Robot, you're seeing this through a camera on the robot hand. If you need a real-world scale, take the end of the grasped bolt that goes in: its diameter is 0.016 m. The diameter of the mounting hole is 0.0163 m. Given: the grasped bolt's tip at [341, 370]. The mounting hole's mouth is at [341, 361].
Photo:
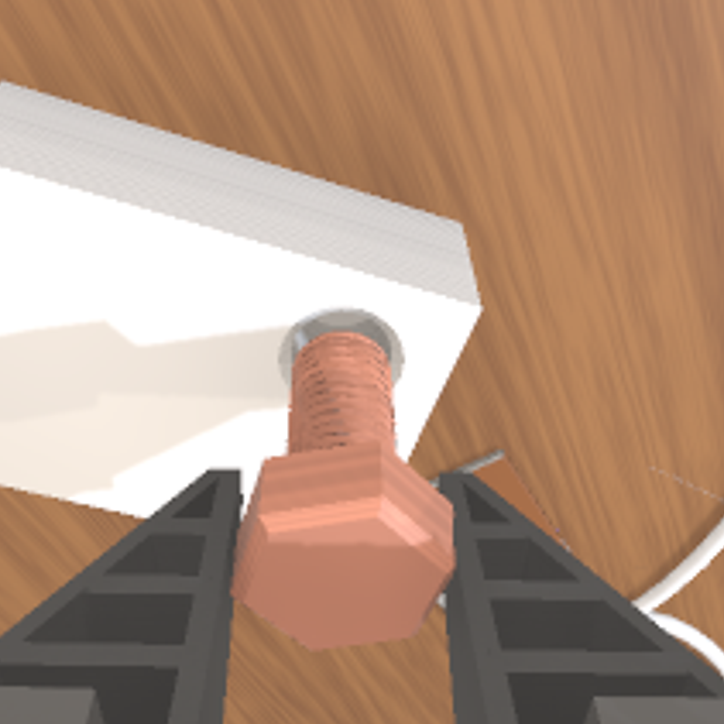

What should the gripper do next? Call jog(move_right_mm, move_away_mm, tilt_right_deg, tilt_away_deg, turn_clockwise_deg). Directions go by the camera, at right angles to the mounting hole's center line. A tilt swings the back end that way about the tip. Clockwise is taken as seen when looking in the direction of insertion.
jog(0.0, 0.0, 0, 0, 0)
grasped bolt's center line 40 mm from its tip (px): [342, 551]
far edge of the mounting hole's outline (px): [341, 402]
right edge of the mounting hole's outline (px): [391, 361]
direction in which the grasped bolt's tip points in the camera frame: [0.01, -0.66, 0.75]
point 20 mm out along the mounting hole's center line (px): [341, 439]
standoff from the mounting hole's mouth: 2.6 mm
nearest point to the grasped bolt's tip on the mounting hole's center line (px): [341, 370]
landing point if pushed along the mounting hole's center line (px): [341, 361]
